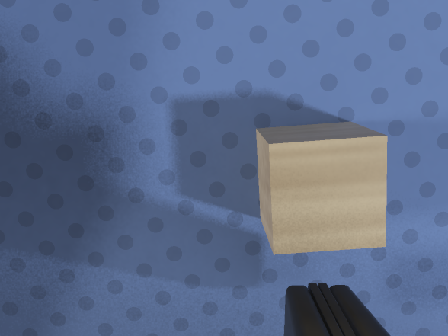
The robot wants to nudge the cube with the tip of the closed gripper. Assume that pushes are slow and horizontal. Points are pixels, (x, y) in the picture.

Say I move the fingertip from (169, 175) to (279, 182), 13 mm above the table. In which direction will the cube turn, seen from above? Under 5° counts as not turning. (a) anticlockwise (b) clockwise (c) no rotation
c
